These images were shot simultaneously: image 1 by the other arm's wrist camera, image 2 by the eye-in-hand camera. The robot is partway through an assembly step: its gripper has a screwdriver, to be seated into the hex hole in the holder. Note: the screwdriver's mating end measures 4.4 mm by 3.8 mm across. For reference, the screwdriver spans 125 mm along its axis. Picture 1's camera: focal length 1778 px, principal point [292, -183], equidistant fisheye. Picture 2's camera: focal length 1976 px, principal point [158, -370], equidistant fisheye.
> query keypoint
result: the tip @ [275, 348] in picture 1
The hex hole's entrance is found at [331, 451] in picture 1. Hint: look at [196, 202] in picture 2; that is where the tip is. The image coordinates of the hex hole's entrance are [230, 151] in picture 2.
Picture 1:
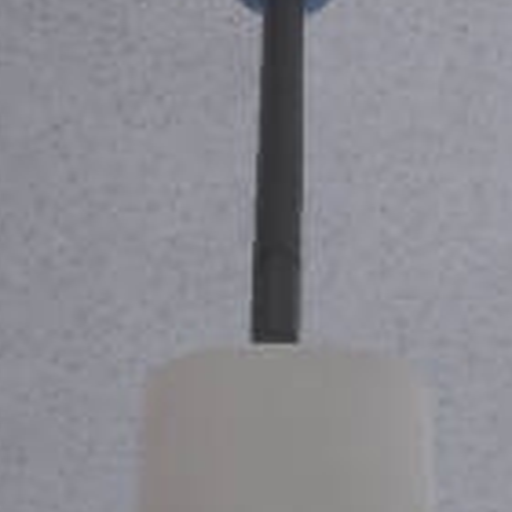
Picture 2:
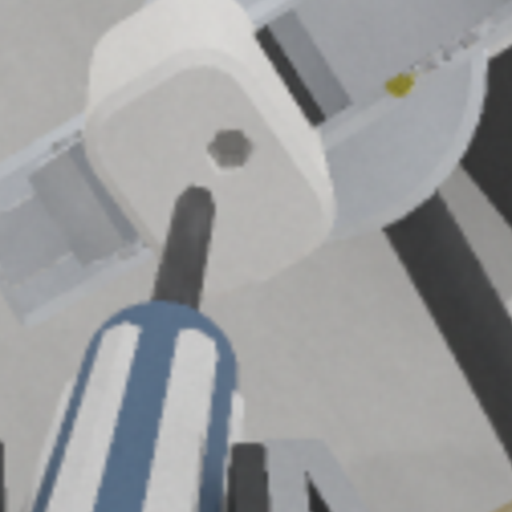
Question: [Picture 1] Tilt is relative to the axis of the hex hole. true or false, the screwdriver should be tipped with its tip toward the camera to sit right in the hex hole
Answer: false

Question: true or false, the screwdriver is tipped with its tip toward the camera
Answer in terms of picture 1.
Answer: true

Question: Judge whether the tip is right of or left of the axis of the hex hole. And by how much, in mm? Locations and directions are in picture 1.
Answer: left, 4.5 mm

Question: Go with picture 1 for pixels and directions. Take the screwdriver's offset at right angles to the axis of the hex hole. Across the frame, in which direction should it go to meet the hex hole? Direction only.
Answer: right

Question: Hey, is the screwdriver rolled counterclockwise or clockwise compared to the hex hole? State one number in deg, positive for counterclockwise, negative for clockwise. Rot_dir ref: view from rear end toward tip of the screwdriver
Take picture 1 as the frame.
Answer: -14.8

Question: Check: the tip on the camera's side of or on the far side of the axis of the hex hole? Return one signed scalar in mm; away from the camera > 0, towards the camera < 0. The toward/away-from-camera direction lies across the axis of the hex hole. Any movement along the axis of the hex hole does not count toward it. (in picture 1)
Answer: 0.4
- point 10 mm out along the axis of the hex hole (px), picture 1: [329, 352]
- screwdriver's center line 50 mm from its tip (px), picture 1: [283, 14]
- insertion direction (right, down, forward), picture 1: [0.00, 0.60, -0.80]
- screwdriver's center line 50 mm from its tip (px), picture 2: [166, 343]
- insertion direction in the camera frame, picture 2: [0.00, -0.09, 1.00]
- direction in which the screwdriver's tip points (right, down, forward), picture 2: [0.07, 0.04, 1.00]
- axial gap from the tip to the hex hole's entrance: 10.8 mm
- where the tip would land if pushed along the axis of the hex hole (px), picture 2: [194, 167]
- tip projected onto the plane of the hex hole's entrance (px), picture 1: [275, 455]

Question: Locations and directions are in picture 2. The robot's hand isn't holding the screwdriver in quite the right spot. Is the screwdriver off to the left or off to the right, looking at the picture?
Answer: It's off to the left.

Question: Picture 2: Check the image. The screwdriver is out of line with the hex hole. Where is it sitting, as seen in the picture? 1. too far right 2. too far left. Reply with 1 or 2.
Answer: 2
